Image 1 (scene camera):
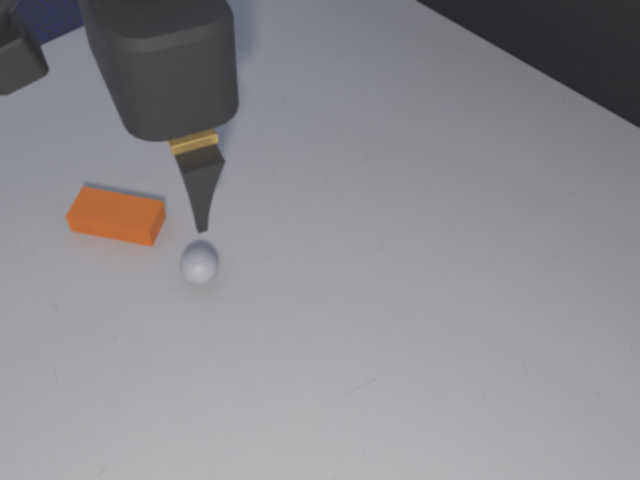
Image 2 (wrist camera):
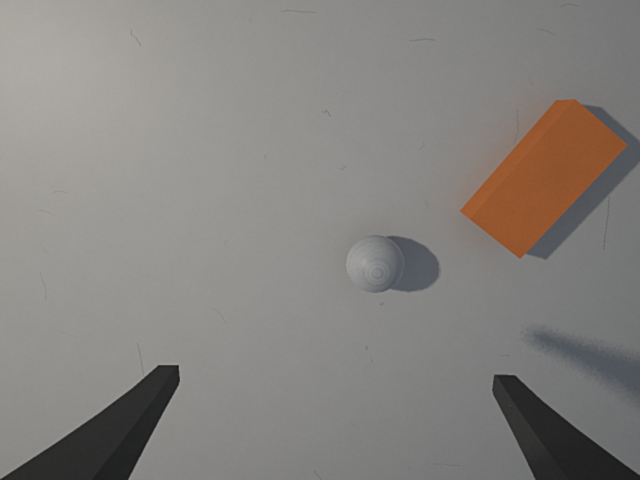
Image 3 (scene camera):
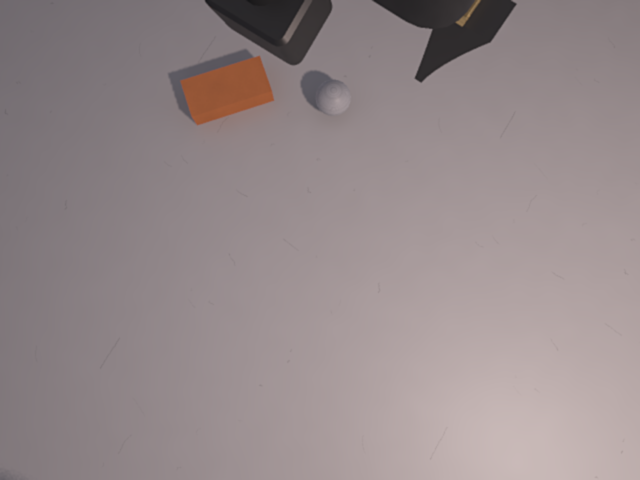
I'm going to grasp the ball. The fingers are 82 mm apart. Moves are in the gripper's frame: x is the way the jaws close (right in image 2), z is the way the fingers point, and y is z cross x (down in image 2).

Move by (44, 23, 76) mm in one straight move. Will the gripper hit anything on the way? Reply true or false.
false
